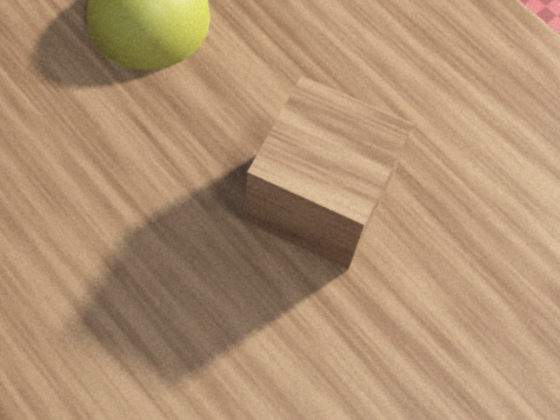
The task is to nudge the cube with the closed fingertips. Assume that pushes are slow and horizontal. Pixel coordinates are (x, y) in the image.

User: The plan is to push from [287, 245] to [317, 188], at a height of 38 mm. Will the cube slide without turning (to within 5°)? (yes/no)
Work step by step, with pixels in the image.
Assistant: In the image, it goes mostly up.
The center of mass is at [325, 175]. Projected to the push's height, it's at [328, 163].
The push's line passes through the center of mass.
Pushing up, through the center of mass, slides it with almost no turn.
Answer: yes
